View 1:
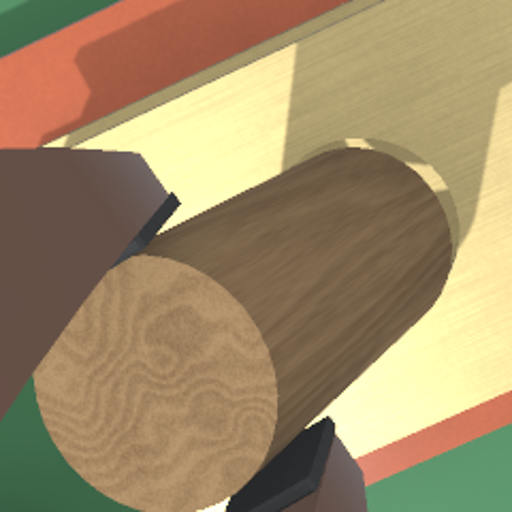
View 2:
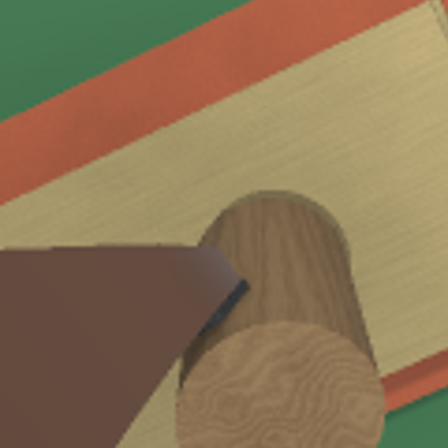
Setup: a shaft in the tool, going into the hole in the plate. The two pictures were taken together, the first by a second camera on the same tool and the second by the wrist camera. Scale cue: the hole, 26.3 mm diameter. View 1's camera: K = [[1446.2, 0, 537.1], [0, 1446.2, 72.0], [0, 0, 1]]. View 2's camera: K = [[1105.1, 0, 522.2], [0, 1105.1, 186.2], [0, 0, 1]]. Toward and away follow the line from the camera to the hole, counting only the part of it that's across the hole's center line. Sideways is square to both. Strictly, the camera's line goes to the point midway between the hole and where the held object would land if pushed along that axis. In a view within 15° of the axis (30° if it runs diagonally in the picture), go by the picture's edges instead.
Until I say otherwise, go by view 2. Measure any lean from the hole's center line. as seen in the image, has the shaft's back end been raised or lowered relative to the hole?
it's been lowered.
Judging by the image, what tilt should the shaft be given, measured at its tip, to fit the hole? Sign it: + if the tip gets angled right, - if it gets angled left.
14°
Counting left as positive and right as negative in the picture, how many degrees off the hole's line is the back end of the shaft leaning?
-14°
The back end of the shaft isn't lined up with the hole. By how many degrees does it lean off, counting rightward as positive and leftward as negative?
+14°
